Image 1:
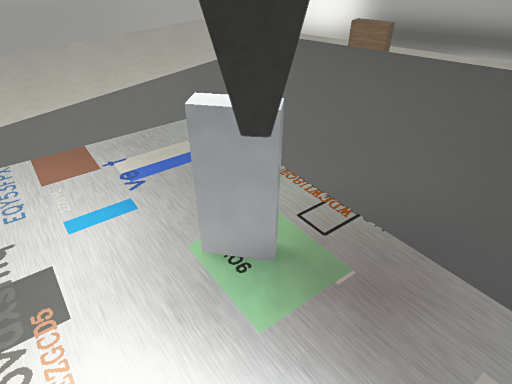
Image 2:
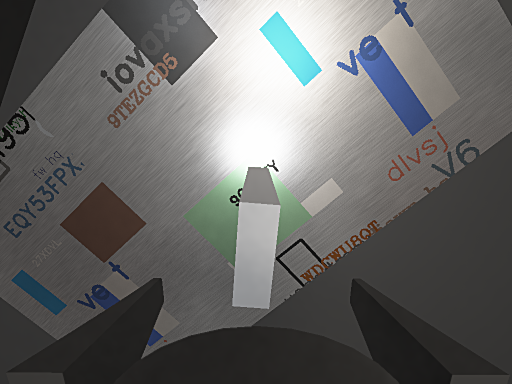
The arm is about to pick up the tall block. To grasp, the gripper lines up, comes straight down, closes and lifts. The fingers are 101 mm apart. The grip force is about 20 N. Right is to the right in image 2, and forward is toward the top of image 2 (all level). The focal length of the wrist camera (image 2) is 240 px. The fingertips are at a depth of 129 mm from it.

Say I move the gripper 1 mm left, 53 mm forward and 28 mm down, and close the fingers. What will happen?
It's held firmly, and lifts cleanly.
